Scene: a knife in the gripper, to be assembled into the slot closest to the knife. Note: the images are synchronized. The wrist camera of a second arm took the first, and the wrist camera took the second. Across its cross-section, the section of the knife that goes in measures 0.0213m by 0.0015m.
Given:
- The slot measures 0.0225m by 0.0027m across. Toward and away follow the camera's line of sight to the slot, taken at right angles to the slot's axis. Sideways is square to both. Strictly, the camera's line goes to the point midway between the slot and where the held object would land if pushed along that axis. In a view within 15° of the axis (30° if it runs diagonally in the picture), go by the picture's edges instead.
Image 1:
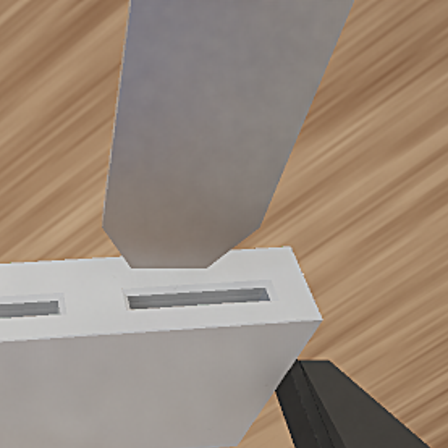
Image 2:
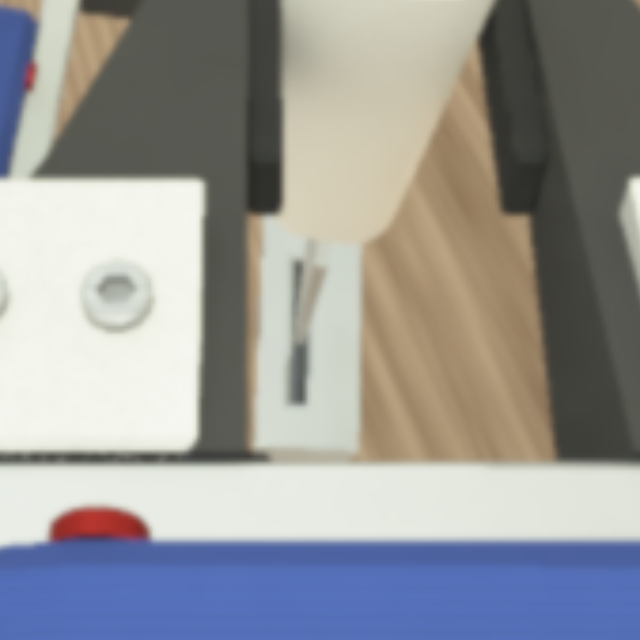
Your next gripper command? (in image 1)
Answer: Twist the knife 5° counterclockwise, as seen from its rear end. Shift the knife 6 mm right and 3 mm to the far side. Then slide it straight in.

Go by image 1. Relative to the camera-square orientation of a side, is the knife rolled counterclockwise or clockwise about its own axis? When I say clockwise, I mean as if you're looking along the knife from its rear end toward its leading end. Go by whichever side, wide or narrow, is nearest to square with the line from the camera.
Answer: Counterclockwise
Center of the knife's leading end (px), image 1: (168, 266)
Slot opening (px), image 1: (200, 294)
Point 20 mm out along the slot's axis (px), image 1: (240, 189)
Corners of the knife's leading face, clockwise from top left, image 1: (130, 264), (206, 264), (207, 268), (131, 268)
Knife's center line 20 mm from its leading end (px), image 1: (201, 144)
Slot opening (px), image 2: (300, 329)
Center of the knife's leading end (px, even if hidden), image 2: (304, 281)
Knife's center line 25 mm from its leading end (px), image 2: (314, 245)
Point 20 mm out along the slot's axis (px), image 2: (305, 309)
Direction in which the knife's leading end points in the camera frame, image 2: [0.00, 0.34, 0.94]
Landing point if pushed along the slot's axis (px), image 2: (303, 288)
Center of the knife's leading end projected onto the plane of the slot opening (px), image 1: (159, 296)
